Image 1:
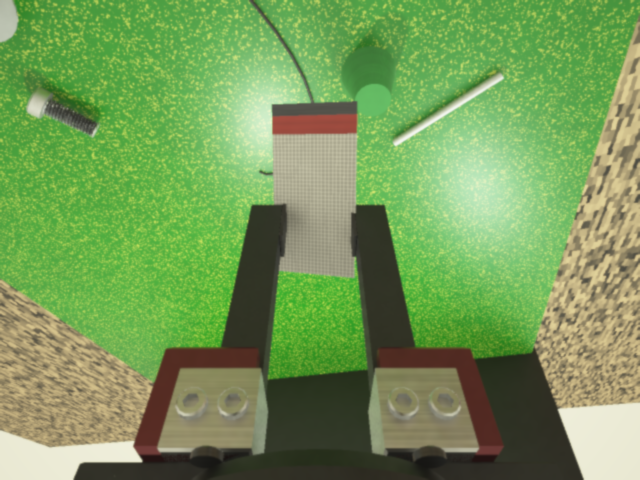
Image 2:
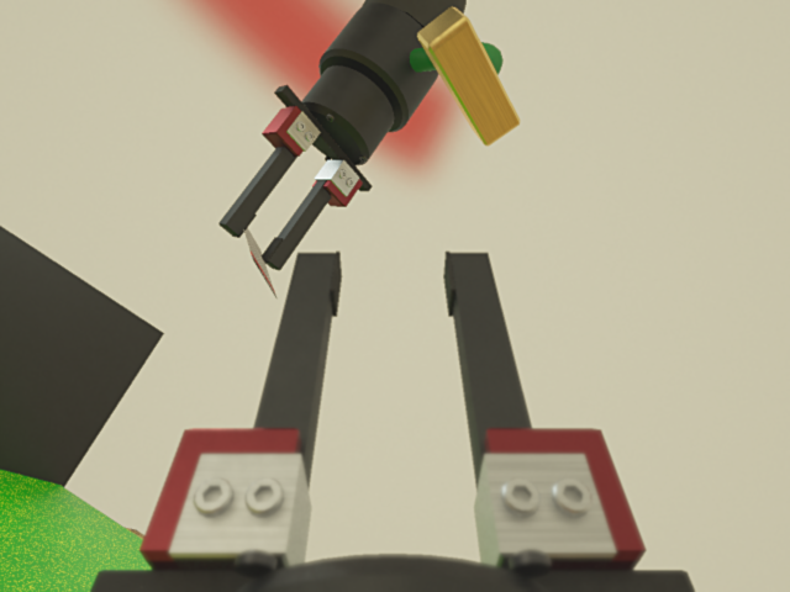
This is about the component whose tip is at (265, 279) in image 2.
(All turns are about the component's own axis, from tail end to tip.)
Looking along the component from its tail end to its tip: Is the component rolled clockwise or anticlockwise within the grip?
anticlockwise

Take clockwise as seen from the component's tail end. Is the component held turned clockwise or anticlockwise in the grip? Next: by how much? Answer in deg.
anticlockwise, 18°

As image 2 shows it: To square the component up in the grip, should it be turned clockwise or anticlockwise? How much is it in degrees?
anticlockwise, 18°
